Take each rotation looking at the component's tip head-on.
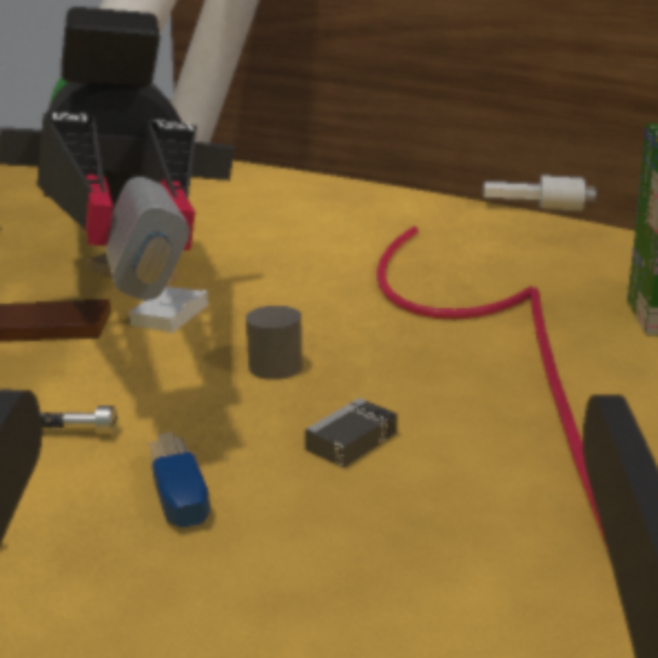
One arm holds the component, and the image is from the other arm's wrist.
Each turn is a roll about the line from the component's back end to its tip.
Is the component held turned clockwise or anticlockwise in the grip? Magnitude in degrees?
clockwise, 19°
